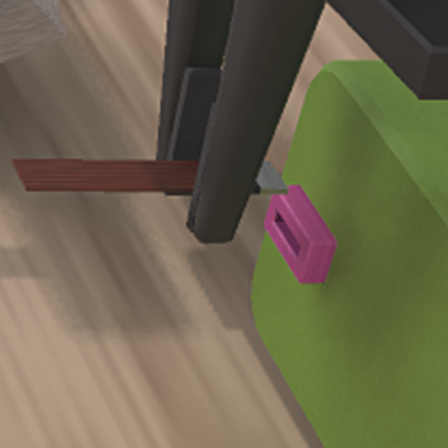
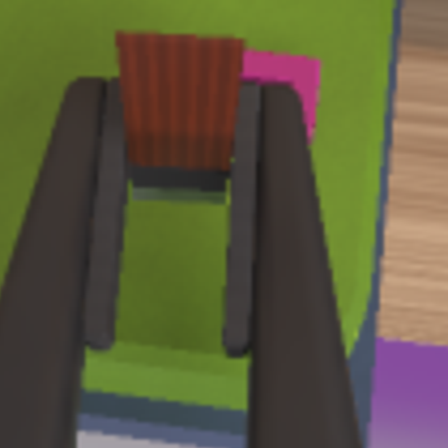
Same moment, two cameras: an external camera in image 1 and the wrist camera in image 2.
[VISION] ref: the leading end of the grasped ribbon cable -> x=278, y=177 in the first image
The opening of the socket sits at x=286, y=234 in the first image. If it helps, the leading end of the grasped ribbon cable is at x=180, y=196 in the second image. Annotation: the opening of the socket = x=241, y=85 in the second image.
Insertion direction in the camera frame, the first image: [0.97, -0.02, 0.26]
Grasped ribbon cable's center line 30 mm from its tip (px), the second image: x=180, y=78
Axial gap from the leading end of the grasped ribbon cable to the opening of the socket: 5.9 mm
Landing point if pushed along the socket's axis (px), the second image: x=183, y=214
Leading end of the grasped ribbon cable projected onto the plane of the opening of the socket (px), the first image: x=317, y=176

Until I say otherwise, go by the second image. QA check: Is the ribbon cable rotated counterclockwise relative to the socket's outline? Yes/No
Yes

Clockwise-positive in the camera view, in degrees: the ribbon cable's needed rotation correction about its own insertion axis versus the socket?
5°

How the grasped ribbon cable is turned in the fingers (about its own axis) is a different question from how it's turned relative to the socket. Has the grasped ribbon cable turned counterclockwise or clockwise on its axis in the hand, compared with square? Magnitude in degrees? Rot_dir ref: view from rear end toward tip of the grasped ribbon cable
0 degrees

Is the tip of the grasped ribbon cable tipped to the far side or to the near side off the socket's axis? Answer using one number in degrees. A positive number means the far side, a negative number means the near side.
+1

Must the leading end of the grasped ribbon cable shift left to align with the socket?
No

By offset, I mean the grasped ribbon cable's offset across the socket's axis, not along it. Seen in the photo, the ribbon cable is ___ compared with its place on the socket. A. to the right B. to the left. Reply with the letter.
B

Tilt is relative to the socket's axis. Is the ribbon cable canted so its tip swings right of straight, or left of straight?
Left

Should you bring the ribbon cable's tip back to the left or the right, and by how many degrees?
The right, 3°

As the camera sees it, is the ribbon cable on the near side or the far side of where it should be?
the near side

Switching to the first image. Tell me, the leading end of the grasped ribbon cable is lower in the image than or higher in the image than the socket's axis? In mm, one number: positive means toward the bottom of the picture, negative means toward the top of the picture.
-8.0
